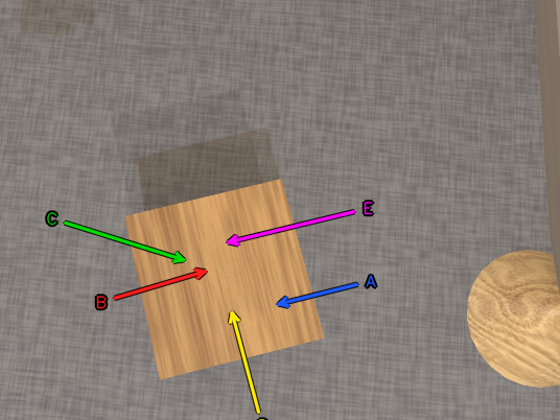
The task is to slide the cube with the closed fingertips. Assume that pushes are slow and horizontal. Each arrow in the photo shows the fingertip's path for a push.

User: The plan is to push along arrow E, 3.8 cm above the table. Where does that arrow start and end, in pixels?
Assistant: From (353, 211) to (228, 242)

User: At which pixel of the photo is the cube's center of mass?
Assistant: (223, 281)

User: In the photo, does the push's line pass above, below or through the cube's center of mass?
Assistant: Above it

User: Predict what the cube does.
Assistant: It slides, and turns counterclockwise by about 20° (seen from above).
